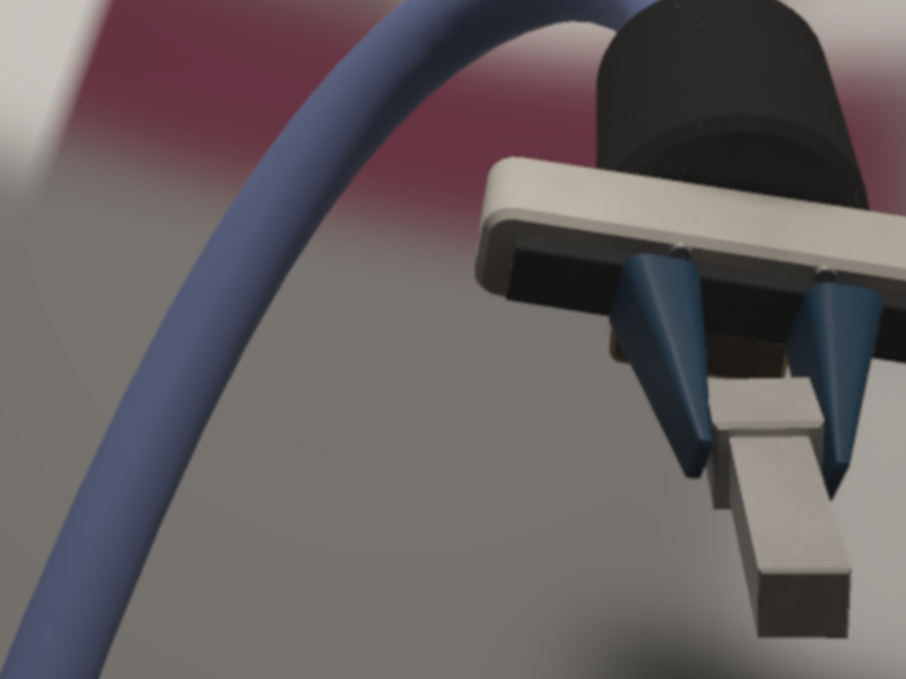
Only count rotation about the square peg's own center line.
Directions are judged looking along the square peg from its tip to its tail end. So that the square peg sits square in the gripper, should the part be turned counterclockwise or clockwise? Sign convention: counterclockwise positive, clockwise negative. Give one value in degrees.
-13
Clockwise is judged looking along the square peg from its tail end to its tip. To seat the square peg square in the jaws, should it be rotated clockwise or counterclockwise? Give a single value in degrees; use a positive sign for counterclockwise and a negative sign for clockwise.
13
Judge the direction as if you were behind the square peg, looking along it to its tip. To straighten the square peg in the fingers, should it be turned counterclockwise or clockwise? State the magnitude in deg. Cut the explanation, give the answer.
13° counterclockwise
